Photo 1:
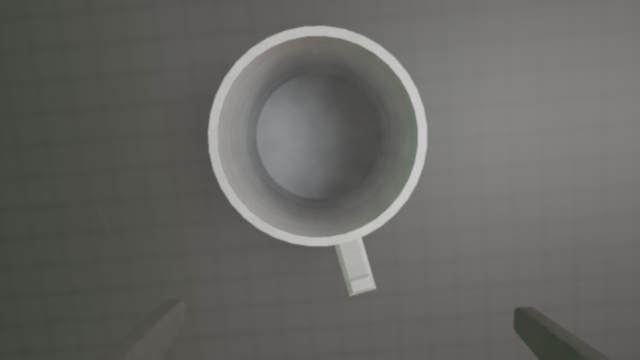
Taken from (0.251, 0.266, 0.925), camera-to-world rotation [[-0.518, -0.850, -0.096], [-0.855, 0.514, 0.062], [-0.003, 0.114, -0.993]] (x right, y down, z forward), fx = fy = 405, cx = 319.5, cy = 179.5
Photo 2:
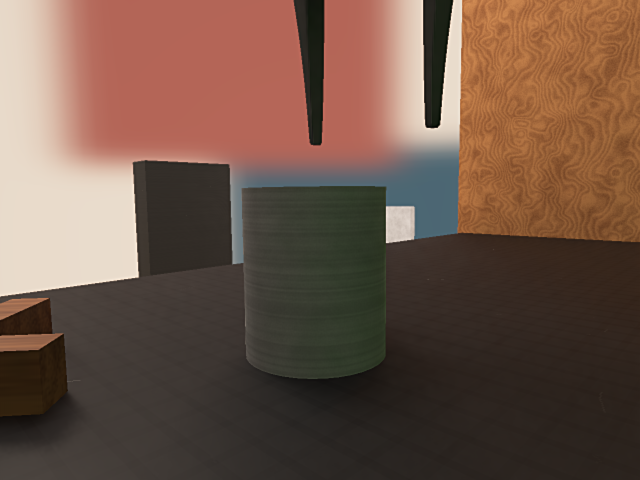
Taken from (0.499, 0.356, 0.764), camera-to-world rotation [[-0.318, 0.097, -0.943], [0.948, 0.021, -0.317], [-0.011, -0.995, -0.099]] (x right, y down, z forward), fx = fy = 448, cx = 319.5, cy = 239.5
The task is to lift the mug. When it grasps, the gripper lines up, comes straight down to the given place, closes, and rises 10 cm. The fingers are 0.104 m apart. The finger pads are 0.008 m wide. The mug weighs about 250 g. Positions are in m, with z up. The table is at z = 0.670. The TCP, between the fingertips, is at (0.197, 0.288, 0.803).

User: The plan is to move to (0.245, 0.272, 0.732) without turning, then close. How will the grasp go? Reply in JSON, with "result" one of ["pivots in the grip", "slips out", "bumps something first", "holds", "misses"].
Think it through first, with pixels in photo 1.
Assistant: Open fingertips: (206, 148) and (425, 153)
Their height above the table: 0.062 m
Way in: clear.
The fingers overlap it by 0.037 m from their tips.
Width at the pads: 0.082 m
Once gripped, the pads press on it head-on.
Weight: about 250 g
Center of mass: (321, 148), 0.006 m horizontally from the middle of where it's gripped
The pads can hold that.
Answer: {"result": "holds"}

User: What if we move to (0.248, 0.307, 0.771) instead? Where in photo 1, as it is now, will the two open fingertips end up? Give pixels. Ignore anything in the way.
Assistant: (98, 192) and (368, 198)

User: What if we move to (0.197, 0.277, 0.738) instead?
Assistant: (249, 239) and (468, 244)

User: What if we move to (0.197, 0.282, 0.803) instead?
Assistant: (200, 301) and (530, 308)

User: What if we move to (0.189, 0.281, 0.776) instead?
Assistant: (235, 289) and (507, 295)

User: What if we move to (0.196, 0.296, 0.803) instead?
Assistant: (166, 326) and (494, 333)

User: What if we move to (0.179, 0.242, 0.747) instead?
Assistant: (333, 239) and (565, 244)

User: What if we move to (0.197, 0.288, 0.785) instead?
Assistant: (201, 289) and (490, 295)
